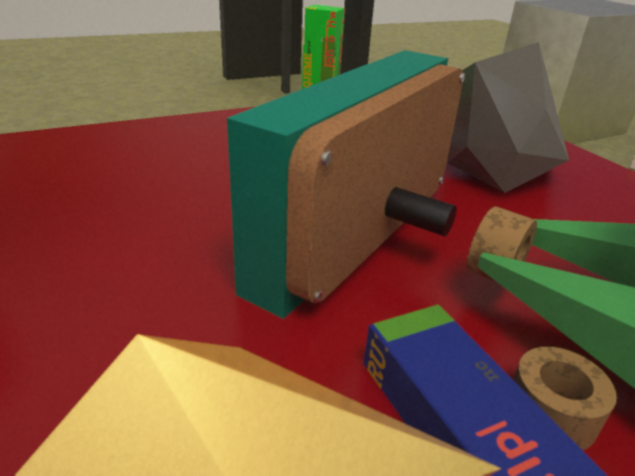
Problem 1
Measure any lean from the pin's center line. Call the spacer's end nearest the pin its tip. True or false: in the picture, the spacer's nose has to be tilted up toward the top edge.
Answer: False
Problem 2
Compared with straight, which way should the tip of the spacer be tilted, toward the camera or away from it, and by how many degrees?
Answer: Toward the camera, 4°
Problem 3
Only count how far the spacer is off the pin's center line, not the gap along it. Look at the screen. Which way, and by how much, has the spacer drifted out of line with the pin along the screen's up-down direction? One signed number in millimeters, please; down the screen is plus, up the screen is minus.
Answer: +2.5 mm
